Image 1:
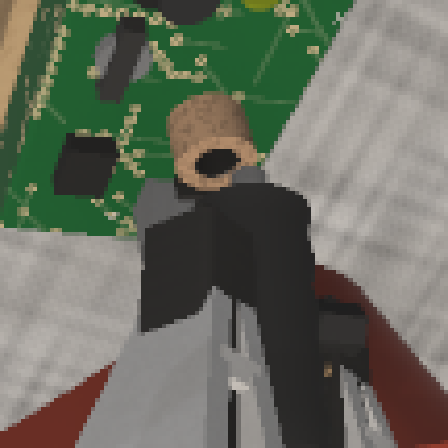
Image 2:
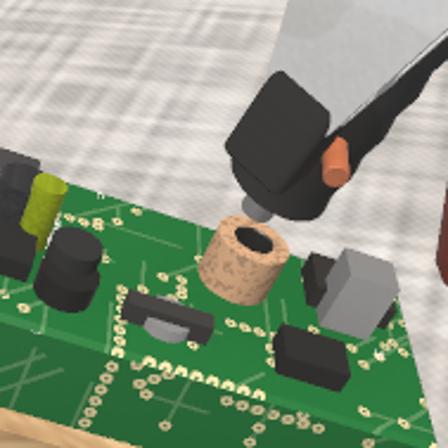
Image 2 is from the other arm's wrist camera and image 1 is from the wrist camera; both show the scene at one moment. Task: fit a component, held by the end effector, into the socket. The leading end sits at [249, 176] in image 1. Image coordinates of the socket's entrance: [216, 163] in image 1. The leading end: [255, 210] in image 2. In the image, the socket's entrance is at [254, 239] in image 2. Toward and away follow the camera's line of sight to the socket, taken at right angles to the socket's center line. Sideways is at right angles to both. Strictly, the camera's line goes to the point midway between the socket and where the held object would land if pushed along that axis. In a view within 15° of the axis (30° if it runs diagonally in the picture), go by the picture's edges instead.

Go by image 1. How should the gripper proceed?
Swing the component's tail end 10 deg right, pivoting on its leading end. Shift the component 2.9 mm left and 1.2 mm towards the camera. Then guide it straight in.
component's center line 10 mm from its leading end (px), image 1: [253, 255]
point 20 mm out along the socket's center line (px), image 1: [259, 323]
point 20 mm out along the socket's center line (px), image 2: [333, 91]
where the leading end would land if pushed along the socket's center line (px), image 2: [249, 223]
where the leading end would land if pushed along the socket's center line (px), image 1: [245, 162]
